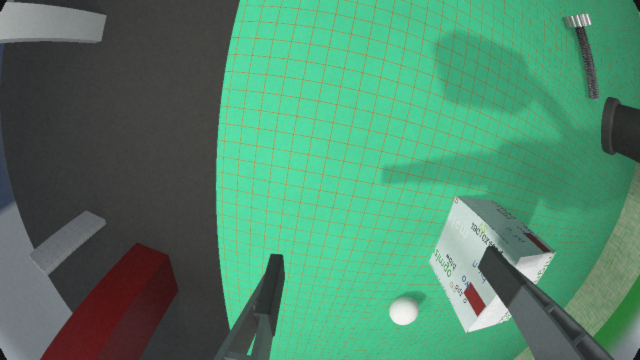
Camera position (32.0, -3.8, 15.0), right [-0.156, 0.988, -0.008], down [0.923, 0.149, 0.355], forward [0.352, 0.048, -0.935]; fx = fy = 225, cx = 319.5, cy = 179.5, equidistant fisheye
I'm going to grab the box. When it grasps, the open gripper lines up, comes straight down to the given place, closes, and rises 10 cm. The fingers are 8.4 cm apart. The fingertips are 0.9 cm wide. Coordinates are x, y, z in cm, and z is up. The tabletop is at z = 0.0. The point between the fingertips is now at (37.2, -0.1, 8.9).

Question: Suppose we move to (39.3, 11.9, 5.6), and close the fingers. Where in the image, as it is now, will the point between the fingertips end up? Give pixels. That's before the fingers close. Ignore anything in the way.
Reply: (509, 256)

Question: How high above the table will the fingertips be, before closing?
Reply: 5.6 cm

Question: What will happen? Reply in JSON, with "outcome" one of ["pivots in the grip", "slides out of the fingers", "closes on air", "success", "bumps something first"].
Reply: {"outcome": "success"}

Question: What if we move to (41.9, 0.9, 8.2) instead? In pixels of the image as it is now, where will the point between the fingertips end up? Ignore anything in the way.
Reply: (379, 320)

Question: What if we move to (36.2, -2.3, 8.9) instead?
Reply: (344, 240)
